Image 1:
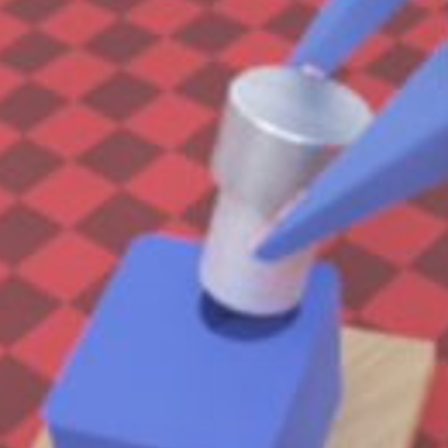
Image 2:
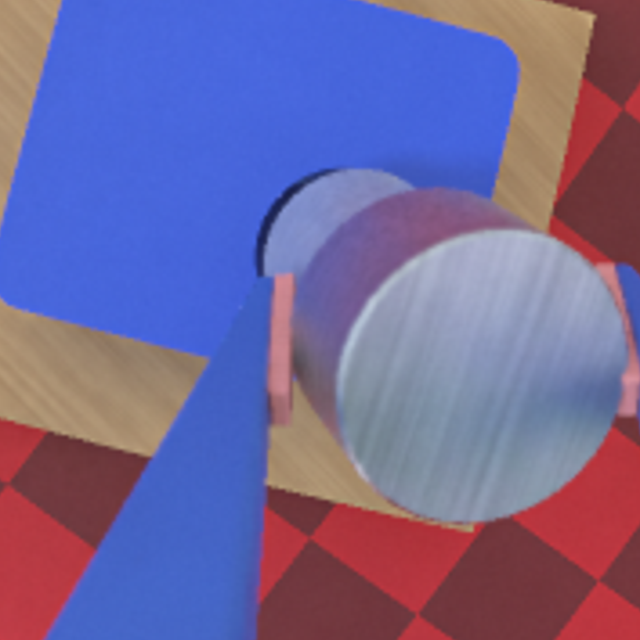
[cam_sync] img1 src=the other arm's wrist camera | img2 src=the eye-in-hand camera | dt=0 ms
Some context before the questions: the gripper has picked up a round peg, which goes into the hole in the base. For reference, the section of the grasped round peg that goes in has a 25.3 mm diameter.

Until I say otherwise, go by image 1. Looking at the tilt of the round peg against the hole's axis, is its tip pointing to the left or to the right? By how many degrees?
Left, 18 degrees
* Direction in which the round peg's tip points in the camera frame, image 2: [-0.21, -0.23, 0.95]
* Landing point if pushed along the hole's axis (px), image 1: (250, 304)
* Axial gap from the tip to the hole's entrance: 6 mm
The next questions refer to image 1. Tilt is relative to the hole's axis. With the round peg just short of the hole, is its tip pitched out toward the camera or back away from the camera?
Out toward the camera
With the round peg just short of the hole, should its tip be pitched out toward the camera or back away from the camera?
Back away from the camera
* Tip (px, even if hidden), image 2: (350, 255)
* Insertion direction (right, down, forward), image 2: [-0.05, 0.07, 1.00]
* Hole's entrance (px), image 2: (345, 256)
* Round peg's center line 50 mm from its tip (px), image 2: (483, 377)
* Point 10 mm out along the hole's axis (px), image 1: (247, 274)
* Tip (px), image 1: (248, 286)
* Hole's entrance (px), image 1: (250, 304)
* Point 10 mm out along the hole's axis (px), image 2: (354, 254)
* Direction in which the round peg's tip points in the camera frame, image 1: [-0.24, 0.81, 0.53]
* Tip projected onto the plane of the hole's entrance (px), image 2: (345, 257)
